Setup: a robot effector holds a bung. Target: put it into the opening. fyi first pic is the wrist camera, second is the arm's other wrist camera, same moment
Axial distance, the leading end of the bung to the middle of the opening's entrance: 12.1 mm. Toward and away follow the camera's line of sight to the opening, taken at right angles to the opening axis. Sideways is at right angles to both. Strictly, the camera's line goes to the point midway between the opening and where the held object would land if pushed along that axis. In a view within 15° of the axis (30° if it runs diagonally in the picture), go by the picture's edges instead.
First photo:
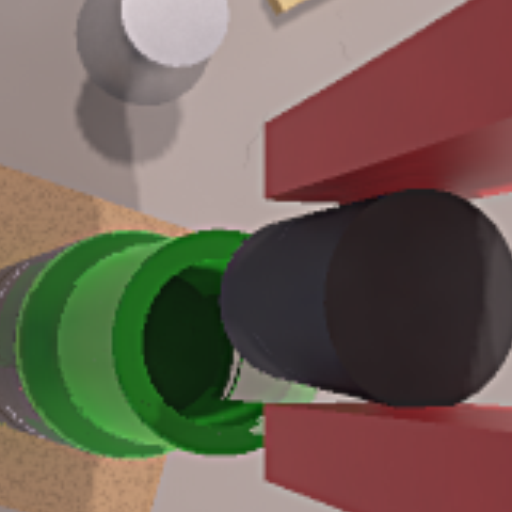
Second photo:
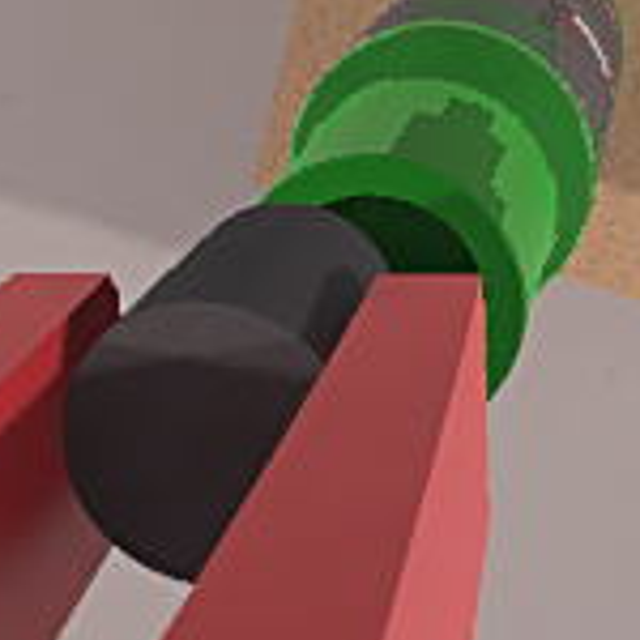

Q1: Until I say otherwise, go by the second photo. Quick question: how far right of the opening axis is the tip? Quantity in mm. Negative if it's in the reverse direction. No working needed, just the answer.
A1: -5.8
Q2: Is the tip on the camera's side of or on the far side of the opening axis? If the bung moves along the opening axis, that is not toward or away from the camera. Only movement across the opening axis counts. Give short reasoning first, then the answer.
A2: The second photo: tip at [288, 307], opening at [373, 304]
The first photo: tip at [295, 300], opening at [223, 342]
Let g be the gap along the axis, d the offset away from the second photo's camera, and s the offset to the right in the second photo
s ≈ -5.8 mm
In the second photo it looks 3.2 mm out along the axis: 0.37 g + 0.93 d + 0.05 s = 3.2
In the first photo it looks 7.6 mm out along the axis: 0.32 g - 0.8 d - 0.51 s = 7.6
Solving: g = 12.0 mm, d = -1.0 mm
Final answer: Camera's side
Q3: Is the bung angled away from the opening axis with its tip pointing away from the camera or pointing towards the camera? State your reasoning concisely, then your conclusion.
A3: If it were straight, the bung would be seen about 23° from end-on
It's seen about 21° from end-on
Its back end leans 23 - 21 = 2° towards the camera, so its tip points away from the camera
Final answer: Away
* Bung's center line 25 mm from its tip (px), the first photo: [405, 299]
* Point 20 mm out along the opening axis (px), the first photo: [288, 341]
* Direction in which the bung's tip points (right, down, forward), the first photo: [-0.38, -0.03, 0.92]
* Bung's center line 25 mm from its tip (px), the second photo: [220, 426]
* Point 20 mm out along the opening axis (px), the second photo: [328, 393]
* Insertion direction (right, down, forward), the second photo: [0.01, -0.37, 0.93]
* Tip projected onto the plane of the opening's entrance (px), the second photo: [319, 259]
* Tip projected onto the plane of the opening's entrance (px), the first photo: [256, 303]
